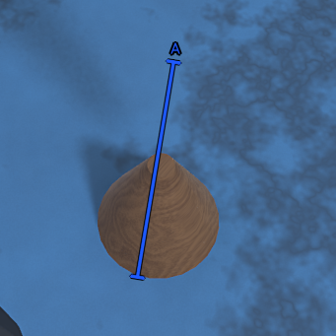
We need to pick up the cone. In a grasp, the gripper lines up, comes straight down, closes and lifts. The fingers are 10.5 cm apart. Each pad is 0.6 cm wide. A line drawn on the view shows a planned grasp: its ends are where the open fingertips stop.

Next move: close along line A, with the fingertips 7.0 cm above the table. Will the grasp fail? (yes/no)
yes
